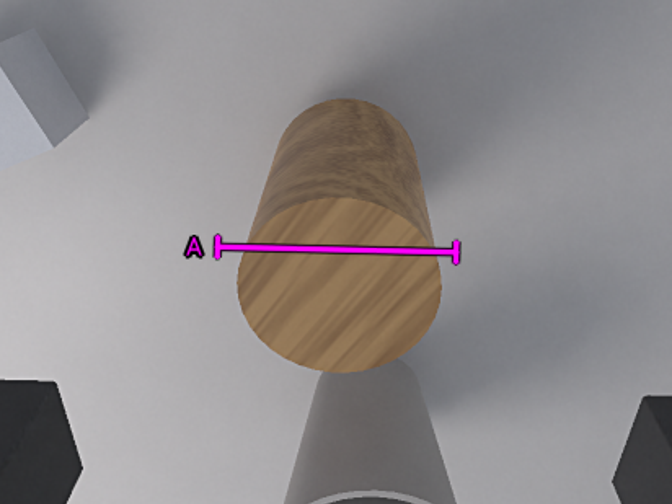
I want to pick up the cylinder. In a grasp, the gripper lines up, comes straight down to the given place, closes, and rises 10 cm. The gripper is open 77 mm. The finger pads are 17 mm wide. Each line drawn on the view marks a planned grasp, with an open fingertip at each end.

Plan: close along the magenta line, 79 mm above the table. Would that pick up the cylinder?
Yes
